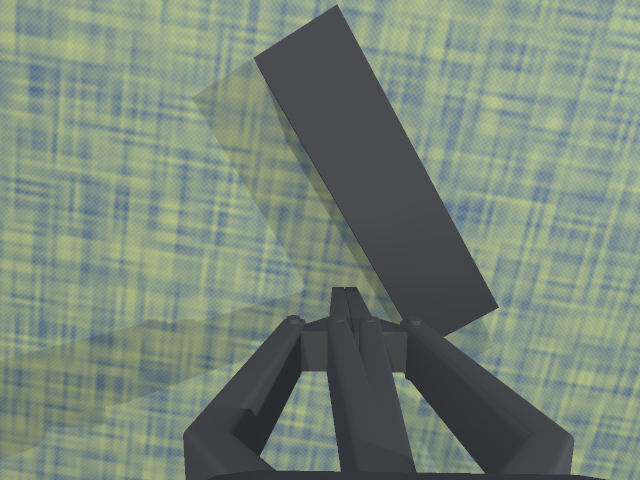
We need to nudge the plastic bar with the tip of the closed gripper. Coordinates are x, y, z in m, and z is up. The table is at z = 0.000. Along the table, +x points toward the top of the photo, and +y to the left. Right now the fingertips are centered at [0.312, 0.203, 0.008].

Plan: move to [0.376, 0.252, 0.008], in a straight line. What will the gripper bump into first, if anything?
Nothing

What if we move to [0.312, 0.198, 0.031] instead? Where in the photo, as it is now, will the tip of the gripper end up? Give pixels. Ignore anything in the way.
[360, 319]

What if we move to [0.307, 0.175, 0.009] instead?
[402, 311]
